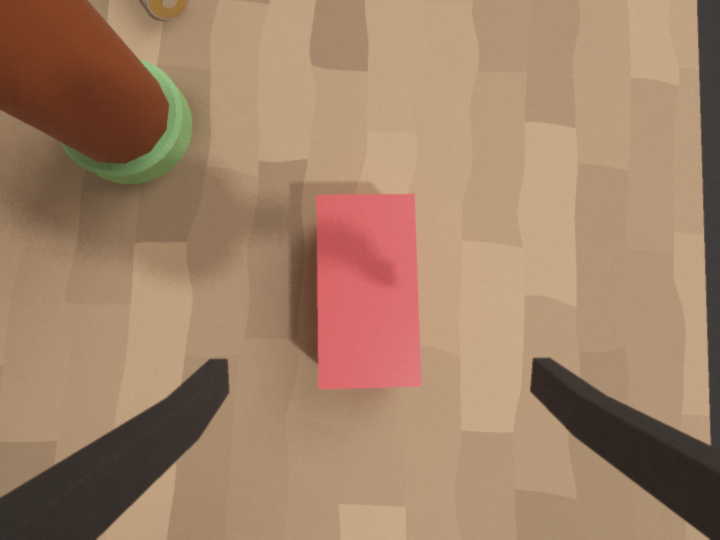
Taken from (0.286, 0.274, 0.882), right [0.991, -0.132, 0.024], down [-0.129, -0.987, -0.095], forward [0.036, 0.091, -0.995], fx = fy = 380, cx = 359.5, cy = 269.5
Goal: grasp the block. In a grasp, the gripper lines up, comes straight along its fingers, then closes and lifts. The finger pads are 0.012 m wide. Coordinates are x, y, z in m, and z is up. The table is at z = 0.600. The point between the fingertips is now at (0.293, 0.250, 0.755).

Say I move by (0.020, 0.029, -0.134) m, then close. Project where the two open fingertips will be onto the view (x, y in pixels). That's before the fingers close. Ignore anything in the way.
(316, 293) and (460, 293)

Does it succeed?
Yes.

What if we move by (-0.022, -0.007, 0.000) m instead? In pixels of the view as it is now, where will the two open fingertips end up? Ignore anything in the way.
(161, 407) and (468, 405)

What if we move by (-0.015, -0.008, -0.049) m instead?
(232, 379) and (452, 378)

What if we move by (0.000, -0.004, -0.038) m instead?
(258, 370) and (491, 369)

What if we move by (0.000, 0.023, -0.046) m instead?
(256, 305) and (474, 305)

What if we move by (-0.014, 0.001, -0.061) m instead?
(239, 355) and (442, 354)

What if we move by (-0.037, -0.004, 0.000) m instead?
(112, 406) and (421, 404)

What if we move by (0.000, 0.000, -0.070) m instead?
(272, 351) and (466, 350)
